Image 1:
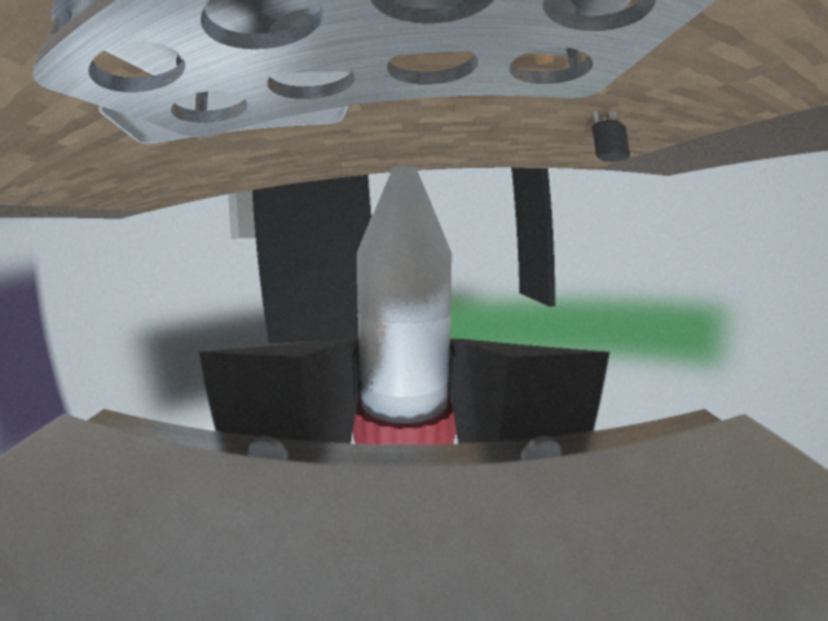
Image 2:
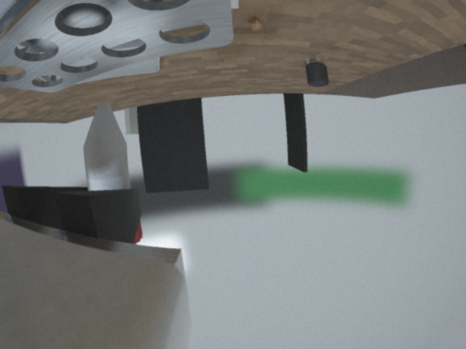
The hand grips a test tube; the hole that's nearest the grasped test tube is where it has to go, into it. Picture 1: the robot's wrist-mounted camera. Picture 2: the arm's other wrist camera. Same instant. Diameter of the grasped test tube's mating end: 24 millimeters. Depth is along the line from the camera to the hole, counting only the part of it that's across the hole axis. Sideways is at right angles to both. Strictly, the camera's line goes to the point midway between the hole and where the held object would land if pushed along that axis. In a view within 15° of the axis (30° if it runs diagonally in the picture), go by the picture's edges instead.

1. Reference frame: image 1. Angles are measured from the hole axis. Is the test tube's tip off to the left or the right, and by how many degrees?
The right, 4.6°

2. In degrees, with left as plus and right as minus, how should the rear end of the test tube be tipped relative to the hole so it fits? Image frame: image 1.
-4.6°

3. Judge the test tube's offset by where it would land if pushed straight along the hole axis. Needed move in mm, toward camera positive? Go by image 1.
-3.8 mm

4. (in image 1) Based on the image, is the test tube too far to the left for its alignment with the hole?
Yes
